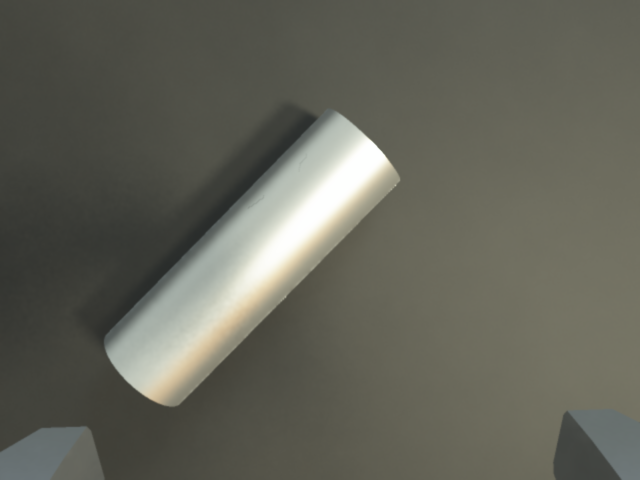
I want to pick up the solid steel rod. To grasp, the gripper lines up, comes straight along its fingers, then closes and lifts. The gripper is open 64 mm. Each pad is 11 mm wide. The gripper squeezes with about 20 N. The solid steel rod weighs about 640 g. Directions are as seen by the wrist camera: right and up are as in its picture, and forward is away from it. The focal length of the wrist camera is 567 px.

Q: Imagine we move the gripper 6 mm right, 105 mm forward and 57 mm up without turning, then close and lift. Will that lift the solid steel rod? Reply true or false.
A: false

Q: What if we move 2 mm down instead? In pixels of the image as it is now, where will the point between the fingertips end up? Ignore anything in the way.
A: [327, 460]

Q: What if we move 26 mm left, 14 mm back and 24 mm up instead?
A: [104, 279]
